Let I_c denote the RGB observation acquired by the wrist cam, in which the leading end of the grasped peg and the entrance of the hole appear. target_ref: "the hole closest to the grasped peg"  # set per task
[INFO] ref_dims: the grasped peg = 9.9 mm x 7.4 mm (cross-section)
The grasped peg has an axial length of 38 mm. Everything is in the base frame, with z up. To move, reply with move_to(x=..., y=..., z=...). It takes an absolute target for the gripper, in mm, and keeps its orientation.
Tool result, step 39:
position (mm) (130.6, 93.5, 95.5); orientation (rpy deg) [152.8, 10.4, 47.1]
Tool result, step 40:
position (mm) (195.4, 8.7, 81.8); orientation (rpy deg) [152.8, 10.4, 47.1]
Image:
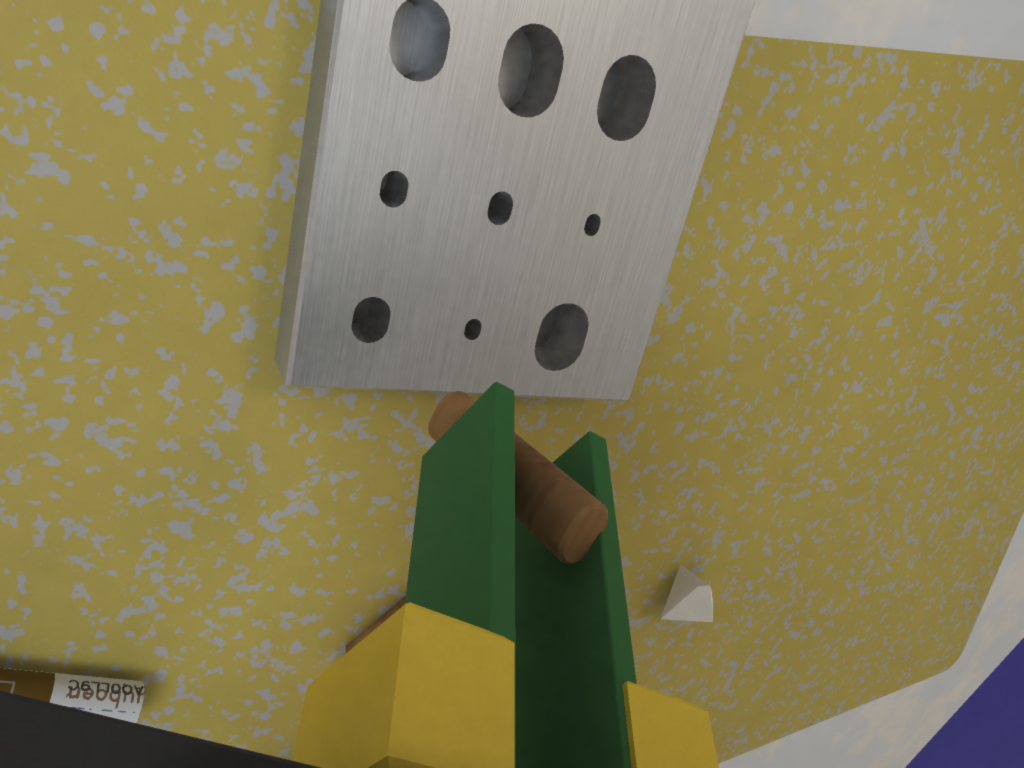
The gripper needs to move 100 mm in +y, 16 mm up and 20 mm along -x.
move_to(x=175.4, y=108.7, z=97.8)
